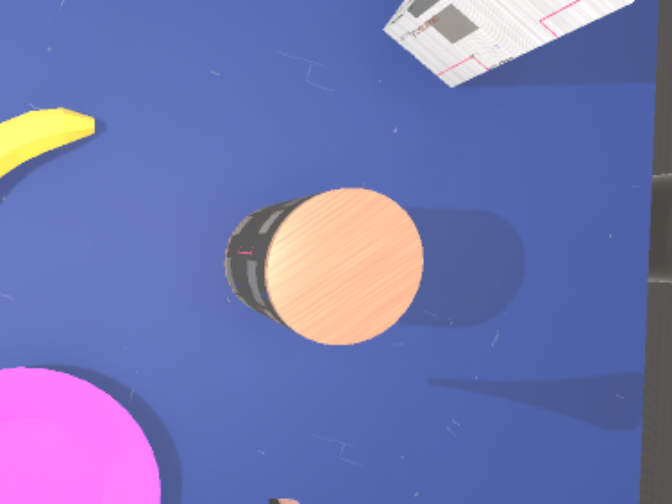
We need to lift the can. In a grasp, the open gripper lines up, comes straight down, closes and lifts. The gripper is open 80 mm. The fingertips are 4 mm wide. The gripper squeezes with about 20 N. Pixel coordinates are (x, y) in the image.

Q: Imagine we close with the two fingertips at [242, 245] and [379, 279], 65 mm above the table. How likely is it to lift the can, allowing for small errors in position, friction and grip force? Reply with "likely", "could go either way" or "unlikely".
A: likely
